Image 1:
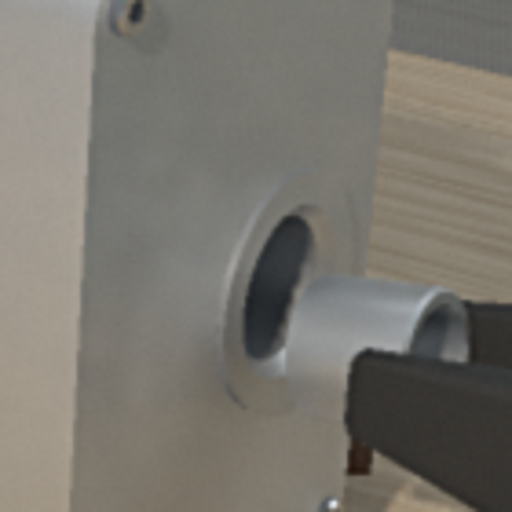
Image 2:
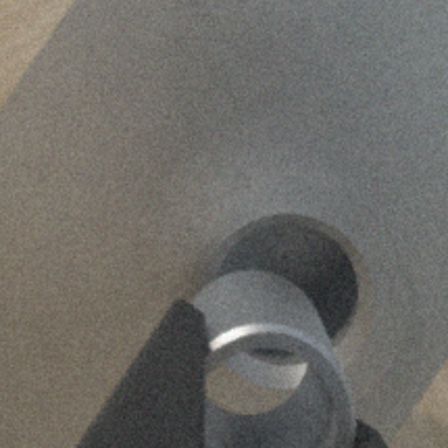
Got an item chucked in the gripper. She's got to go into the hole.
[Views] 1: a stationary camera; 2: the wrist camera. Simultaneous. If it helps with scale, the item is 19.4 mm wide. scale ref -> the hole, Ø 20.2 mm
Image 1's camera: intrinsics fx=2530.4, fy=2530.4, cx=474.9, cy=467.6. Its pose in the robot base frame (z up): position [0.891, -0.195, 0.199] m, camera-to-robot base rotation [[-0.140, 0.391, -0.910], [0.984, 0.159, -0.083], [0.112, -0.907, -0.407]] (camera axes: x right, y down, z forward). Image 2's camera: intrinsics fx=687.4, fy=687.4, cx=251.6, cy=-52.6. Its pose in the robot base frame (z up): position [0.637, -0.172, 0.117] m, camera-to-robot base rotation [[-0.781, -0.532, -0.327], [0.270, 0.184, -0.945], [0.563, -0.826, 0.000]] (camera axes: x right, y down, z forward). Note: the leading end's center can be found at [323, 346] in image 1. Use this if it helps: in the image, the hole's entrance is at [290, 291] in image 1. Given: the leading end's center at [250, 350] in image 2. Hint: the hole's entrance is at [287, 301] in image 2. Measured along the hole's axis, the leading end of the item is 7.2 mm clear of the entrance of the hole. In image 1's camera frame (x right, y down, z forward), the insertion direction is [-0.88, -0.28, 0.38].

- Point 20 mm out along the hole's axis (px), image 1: [421, 330]
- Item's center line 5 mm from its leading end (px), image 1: [355, 350]
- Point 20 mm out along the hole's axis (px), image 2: [297, 396]
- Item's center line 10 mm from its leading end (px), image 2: [257, 389]
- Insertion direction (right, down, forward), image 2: [0.00, 0.00, 1.00]
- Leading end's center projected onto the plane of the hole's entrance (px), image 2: [250, 319]
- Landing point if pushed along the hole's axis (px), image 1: [276, 331]

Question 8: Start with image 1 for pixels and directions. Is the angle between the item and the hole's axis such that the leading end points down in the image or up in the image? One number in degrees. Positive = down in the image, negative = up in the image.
8

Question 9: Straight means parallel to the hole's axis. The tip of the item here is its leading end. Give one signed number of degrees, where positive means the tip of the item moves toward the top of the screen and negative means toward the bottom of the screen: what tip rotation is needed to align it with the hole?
8

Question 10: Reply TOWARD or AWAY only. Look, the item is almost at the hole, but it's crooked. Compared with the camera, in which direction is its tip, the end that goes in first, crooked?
AWAY

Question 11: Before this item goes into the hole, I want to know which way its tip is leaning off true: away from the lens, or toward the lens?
Away from the lens

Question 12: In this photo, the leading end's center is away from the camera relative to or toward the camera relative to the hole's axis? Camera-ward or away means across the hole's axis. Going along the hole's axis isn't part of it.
Toward

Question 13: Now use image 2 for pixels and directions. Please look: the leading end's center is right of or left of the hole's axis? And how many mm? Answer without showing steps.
5.2 mm left

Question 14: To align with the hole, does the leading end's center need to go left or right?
Right
